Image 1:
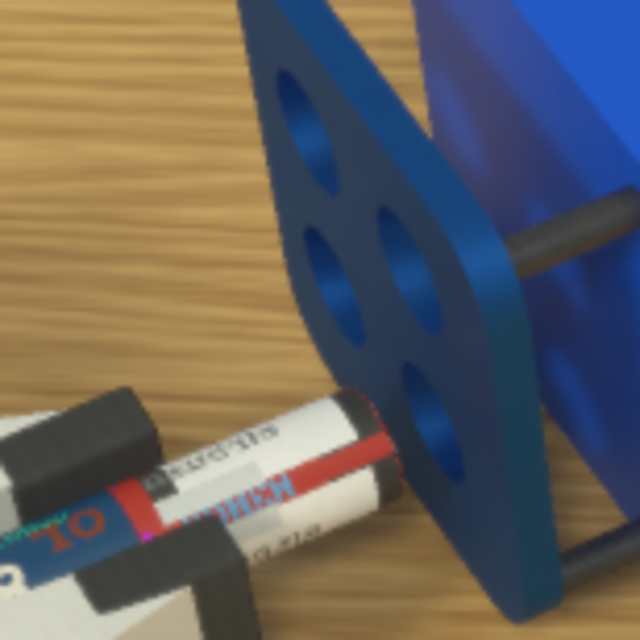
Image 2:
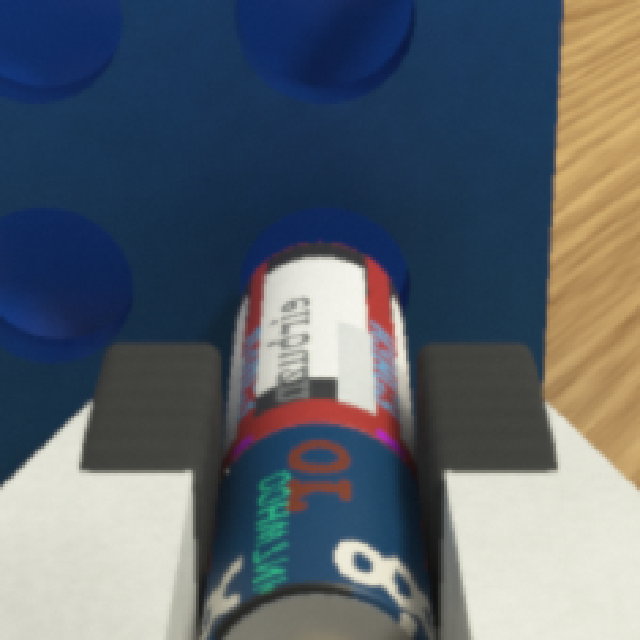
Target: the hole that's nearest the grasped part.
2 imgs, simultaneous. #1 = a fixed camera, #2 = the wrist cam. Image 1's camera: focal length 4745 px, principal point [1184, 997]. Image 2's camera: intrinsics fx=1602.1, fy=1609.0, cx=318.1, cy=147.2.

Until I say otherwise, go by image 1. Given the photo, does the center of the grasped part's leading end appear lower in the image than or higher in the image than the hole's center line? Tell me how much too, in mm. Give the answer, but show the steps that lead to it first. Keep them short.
Leading end at [378, 441], hole at [432, 422]
Gap along the axis ≈ 6.9 mm
Pushed straight in, it lands at [430, 418]
Its miss has a component of 4.8 px up in the image
Scale that way ≈ 8.66 px/mm
Offset = 4.8 / 8.66 = 0.6 mm
Answer: higher, 0.6 mm
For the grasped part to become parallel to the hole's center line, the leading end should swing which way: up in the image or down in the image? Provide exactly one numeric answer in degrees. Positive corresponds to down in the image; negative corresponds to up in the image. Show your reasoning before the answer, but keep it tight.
Leading end at [378, 441]
10 mm back along its center line: [300, 474]
If it were straight, that would be at [300, 474]
The difference has a component of 0.2 px up in the image
At about 8.74 px/mm, that's 0.2 / 8.74 = 0.0 mm
Its rear end leans asin(0.0 / 10) = 0° that way
Answer: 0
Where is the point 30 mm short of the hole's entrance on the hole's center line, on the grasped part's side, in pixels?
[200, 523]
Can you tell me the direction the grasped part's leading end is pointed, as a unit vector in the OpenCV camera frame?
[0.84, -0.43, 0.33]
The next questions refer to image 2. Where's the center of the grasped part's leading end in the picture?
[319, 316]
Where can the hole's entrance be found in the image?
[324, 286]
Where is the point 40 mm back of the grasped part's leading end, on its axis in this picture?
[318, 587]
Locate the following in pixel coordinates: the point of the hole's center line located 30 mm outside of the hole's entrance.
[325, 456]
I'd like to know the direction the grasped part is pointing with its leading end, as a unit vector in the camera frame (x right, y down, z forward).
[0.00, -0.34, 0.94]
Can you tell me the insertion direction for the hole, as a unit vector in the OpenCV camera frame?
[0.00, -0.34, 0.94]
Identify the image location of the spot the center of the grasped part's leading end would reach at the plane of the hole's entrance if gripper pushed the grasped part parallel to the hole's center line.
[320, 283]
